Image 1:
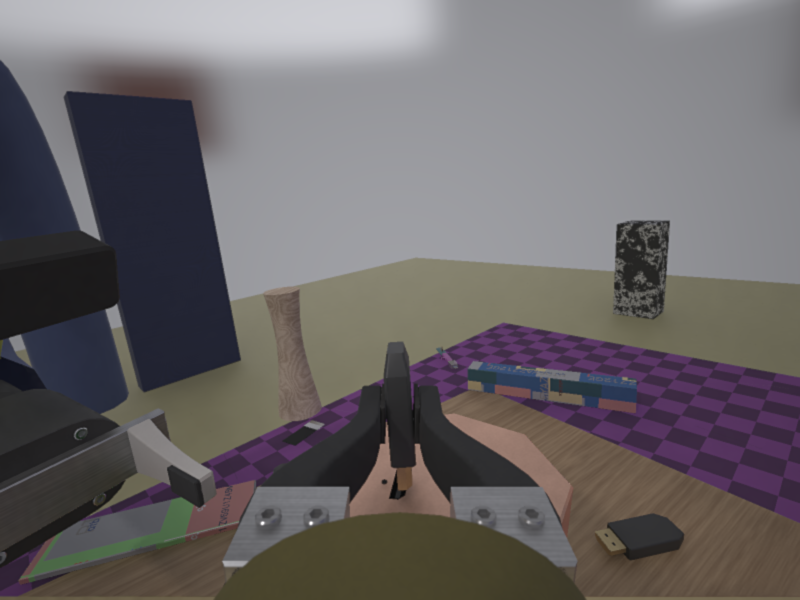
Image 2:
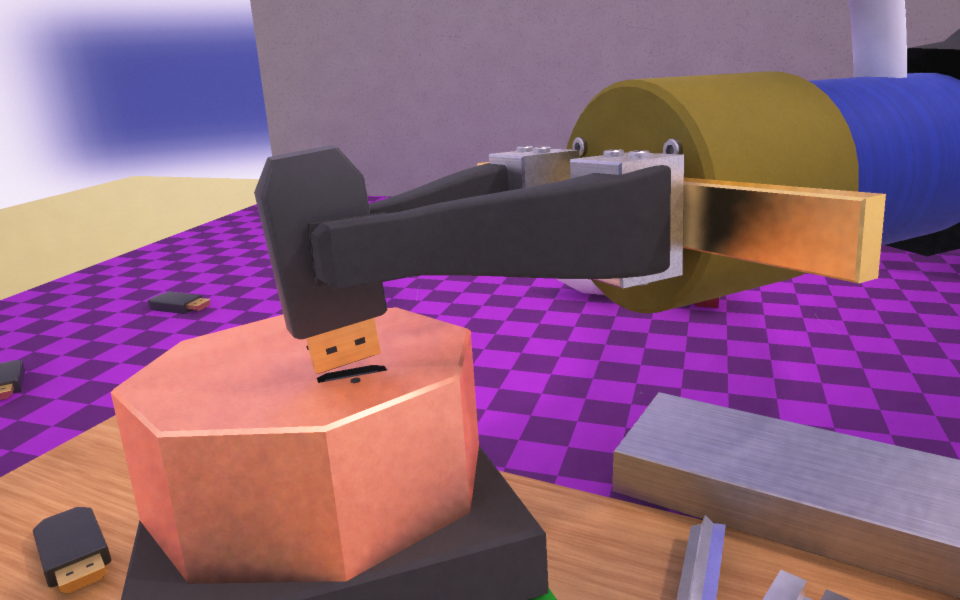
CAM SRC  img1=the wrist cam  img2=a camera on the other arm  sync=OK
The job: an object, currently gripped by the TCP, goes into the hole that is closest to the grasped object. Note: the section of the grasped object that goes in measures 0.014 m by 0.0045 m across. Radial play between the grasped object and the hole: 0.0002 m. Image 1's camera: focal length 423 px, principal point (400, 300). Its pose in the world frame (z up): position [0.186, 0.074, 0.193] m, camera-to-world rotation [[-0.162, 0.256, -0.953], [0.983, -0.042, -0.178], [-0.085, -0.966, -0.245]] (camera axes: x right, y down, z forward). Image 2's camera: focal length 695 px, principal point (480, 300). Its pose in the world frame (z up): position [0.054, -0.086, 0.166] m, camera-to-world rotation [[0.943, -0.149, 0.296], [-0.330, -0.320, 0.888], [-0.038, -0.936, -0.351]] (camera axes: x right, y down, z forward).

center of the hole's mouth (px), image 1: (400, 484)
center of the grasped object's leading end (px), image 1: (405, 477)
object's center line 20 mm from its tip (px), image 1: (401, 419)
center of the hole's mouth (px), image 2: (351, 372)
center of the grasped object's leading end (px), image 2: (346, 360)
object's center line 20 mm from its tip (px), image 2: (327, 271)
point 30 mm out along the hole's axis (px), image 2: (333, 231)
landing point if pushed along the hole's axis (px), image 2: (347, 370)
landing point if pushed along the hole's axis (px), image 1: (405, 483)

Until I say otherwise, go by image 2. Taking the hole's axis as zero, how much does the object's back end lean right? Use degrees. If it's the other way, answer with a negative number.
-4

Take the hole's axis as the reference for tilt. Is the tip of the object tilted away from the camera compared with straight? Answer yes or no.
yes

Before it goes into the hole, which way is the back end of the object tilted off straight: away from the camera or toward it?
The back end is tilted 5° toward the camera.

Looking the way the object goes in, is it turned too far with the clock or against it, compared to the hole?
Against it

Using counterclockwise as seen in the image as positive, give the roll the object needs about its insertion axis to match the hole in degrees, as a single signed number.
-9

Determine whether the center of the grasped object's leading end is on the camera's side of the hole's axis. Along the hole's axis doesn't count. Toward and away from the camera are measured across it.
no

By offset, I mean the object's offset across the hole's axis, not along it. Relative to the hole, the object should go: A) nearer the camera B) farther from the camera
A
